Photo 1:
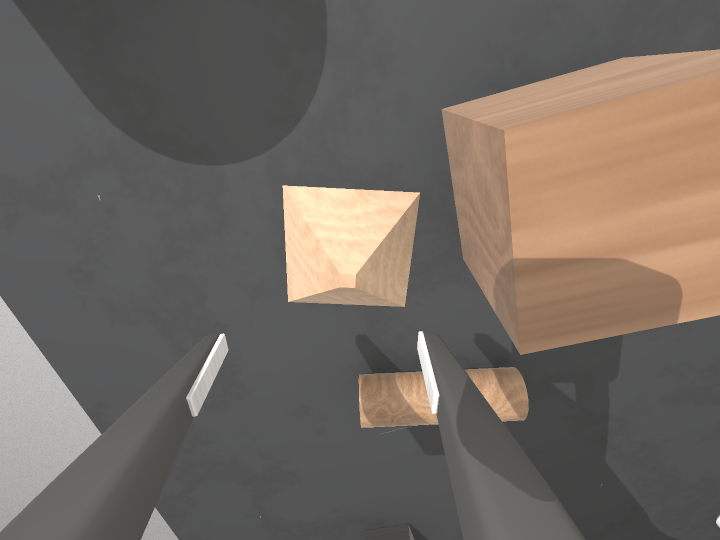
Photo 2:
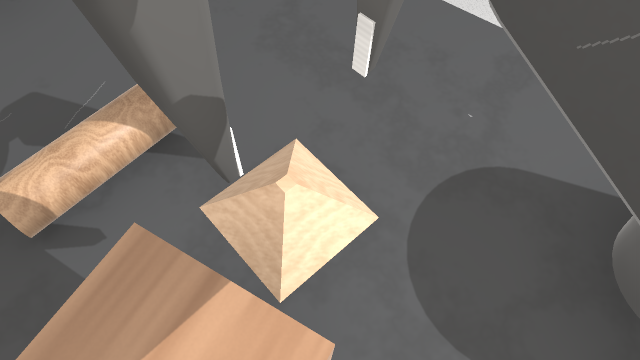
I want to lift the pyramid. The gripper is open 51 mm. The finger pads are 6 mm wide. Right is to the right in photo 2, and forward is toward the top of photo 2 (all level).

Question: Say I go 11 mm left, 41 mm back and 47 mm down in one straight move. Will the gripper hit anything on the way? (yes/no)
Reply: yes
